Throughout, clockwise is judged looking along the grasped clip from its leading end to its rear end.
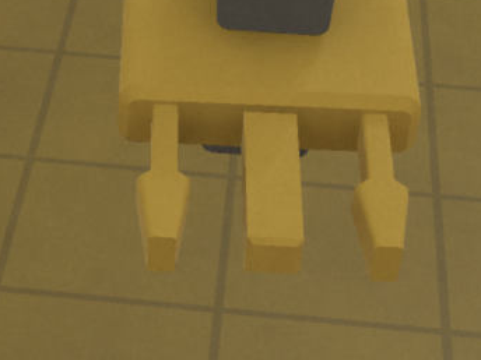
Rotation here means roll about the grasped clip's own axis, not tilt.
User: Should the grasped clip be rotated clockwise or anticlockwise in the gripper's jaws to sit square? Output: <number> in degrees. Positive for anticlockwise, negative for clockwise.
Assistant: -1.8

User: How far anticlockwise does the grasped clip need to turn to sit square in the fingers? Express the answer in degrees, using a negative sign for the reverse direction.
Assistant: -1.8

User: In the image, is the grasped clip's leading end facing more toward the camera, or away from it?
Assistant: toward
